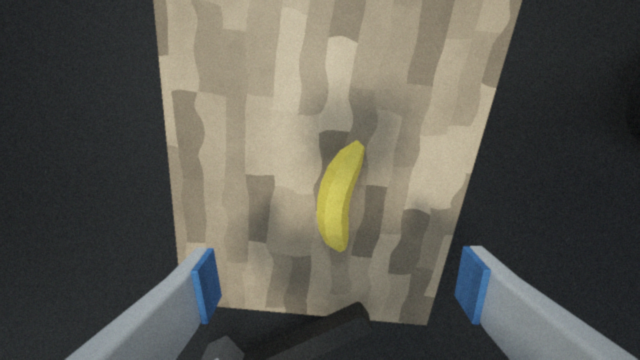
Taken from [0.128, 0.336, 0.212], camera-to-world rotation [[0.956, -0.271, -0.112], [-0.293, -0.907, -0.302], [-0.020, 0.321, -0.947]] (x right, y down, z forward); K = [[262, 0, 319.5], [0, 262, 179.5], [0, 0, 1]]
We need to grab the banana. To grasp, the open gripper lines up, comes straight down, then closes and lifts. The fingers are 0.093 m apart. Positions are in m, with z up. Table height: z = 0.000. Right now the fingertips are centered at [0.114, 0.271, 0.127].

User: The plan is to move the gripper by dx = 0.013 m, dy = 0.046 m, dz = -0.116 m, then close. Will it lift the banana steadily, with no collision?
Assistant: No.

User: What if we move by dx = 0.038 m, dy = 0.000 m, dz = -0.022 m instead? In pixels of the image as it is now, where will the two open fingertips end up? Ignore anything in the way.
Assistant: [313, 221] and [520, 219]

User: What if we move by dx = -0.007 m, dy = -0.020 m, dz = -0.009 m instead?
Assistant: [230, 298] and [437, 297]
